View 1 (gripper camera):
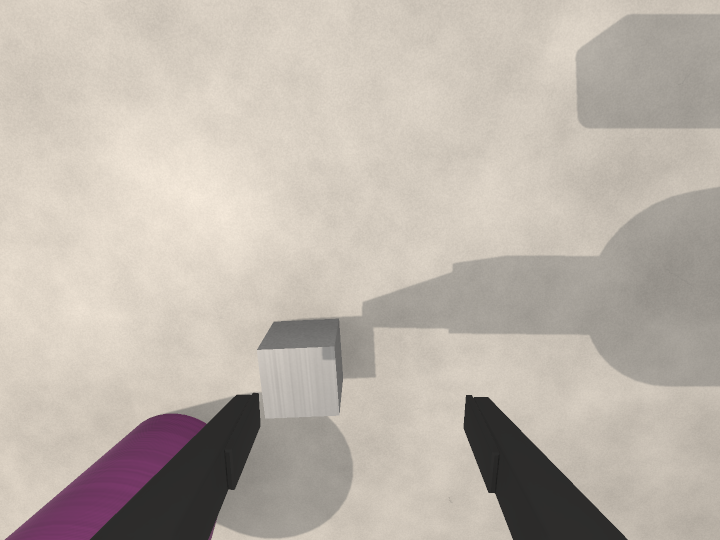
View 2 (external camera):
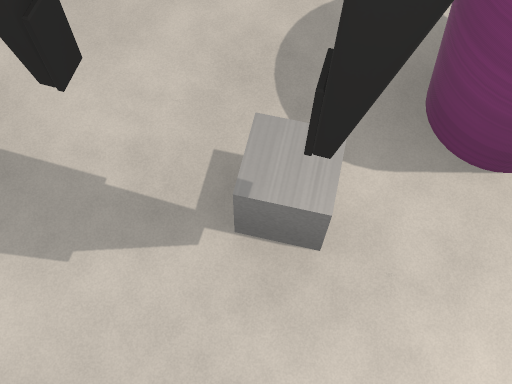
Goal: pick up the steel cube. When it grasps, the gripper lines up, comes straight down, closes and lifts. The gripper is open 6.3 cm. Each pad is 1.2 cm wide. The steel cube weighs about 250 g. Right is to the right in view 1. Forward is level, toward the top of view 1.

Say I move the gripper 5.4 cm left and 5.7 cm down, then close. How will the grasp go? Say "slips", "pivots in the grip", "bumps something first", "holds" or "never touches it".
bumps something first
